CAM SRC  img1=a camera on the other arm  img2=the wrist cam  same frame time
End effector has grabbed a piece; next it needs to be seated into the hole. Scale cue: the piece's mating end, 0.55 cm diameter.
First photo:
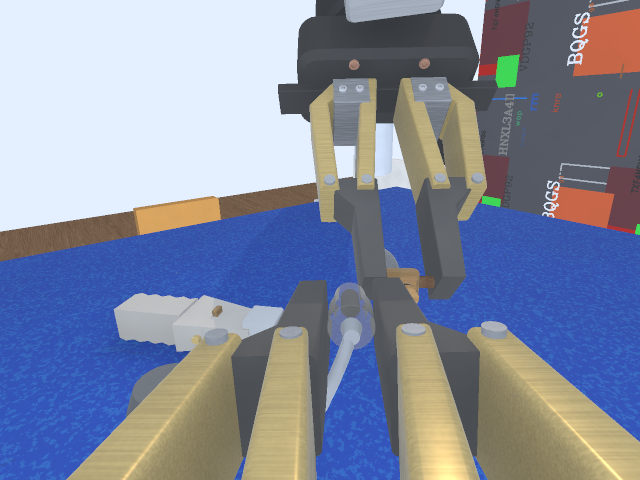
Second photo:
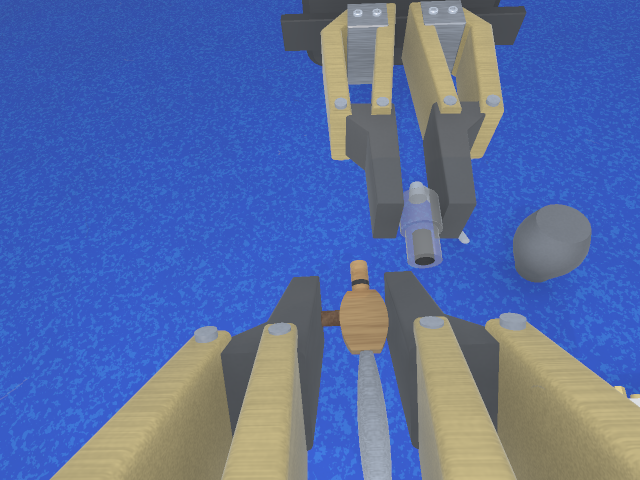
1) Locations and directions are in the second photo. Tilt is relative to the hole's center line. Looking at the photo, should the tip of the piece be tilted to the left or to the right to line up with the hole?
To the right.

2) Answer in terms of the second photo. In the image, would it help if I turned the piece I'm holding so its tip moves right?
Yes

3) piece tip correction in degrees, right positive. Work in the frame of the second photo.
4

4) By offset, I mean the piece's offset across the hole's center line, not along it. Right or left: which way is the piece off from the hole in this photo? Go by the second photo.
It's off to the left.

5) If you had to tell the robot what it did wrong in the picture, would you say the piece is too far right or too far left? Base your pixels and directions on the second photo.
I'd say it's too far left.
